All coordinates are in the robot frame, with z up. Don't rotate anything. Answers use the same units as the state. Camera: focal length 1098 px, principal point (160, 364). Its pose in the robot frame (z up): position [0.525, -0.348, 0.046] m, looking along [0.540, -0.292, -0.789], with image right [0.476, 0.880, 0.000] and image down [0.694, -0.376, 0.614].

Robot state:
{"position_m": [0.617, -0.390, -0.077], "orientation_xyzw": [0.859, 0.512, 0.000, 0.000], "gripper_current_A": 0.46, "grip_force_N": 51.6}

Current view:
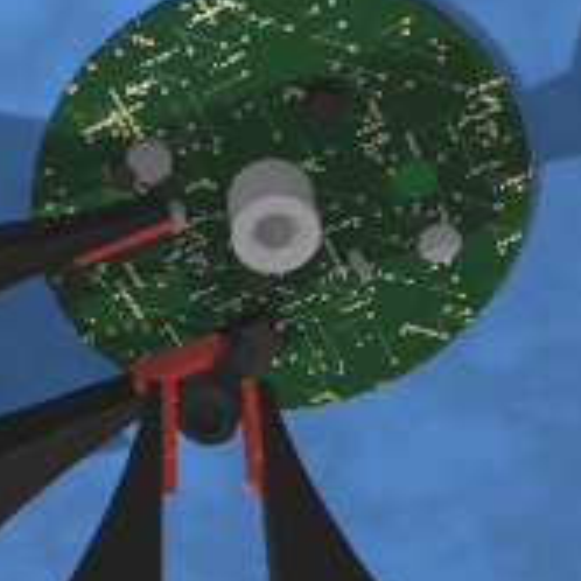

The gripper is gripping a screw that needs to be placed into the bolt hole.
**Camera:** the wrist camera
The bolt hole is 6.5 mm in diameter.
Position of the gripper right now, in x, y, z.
[0.617, -0.390, -0.077]
